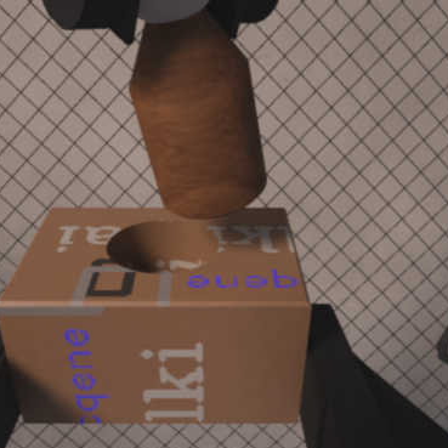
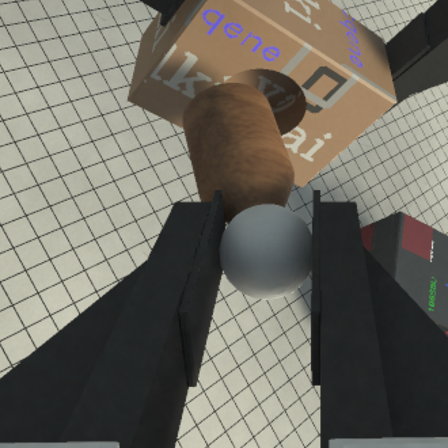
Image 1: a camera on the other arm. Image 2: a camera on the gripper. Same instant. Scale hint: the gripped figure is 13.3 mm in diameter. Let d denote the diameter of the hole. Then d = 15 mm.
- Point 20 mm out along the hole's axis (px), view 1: (155, 89)
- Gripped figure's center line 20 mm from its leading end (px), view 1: (176, 22)
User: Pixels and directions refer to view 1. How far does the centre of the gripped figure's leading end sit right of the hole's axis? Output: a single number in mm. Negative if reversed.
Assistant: +6.7
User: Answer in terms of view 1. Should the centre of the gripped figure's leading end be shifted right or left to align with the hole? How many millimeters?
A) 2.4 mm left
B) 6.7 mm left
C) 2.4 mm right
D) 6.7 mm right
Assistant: B
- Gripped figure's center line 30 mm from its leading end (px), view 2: (275, 276)
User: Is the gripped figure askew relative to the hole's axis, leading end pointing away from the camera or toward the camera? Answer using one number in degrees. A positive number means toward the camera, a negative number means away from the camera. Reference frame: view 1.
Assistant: -7
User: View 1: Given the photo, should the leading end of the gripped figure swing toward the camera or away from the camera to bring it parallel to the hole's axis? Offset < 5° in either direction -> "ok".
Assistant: Toward
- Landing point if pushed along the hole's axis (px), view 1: (214, 247)
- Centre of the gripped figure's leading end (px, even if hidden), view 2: (226, 115)
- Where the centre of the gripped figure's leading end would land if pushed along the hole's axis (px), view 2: (228, 83)
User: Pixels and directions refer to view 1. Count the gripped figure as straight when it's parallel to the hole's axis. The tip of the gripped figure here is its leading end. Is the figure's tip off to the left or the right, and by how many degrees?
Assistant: The right, 12°
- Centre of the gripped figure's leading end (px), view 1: (214, 191)
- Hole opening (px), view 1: (163, 244)
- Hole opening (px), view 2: (261, 105)
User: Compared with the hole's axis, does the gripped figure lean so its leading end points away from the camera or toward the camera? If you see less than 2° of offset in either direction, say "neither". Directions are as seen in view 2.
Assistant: neither
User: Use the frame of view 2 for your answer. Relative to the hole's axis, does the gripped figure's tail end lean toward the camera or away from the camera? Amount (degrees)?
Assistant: 0°
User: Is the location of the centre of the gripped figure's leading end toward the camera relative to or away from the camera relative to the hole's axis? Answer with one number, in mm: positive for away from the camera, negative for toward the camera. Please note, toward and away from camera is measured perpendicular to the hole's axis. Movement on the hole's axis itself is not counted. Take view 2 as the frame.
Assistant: -4.3
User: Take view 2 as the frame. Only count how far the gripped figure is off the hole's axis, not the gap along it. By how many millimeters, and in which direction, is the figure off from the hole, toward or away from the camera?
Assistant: 4.3 mm toward the camera
